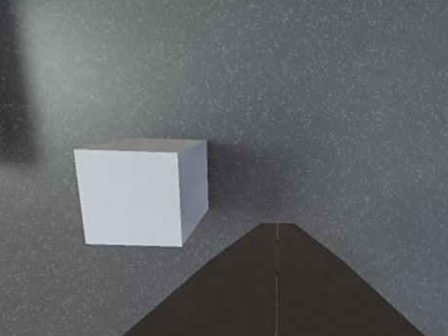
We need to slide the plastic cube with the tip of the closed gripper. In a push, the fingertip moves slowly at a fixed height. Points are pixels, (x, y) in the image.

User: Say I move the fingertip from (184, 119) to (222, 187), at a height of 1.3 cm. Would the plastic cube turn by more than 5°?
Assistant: Yes
